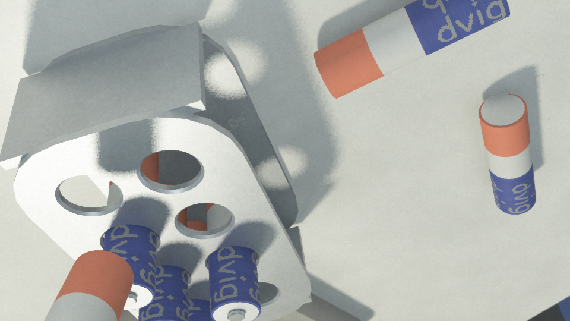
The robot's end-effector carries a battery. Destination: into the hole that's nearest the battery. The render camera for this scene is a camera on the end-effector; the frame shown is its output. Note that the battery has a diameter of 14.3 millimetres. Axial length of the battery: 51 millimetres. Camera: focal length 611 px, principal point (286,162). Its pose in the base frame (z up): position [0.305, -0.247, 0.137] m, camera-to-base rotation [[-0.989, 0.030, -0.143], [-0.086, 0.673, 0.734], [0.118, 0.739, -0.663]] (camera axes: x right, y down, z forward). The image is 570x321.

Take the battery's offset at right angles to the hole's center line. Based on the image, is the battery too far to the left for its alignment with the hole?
No

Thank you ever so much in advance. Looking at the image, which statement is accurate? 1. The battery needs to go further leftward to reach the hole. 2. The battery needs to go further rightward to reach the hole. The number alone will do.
1

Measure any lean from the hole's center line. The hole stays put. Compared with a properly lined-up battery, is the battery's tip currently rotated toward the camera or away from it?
The tip is rotated 16.4° away from the camera.

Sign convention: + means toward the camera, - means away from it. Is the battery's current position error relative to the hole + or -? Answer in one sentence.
The error is -.

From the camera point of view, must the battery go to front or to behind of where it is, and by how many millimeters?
To front, 3.2 mm

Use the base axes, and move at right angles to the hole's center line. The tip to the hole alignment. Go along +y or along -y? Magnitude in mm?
4.2 mm -y

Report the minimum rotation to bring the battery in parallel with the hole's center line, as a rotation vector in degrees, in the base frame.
[-18, -10, 0]

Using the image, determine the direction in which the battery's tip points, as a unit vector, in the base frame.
[-0.17, 0.31, -0.93]

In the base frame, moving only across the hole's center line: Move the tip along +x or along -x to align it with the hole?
+x

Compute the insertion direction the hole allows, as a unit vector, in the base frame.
[0.00, 0.00, -1.00]

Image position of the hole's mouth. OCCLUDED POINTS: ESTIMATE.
(89,196)

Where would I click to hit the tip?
(103,273)

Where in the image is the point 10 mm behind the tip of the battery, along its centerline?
(90,302)

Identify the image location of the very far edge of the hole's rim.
(87,214)

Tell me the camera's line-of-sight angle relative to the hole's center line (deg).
51.1

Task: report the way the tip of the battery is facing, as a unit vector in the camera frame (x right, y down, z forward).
[0.03, -0.48, 0.87]

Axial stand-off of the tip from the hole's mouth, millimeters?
20.2 mm

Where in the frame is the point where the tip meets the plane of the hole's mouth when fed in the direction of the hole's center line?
(110,206)

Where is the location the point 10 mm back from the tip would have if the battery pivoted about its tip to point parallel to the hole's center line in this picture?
(100,311)

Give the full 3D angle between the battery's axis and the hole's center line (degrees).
20.8
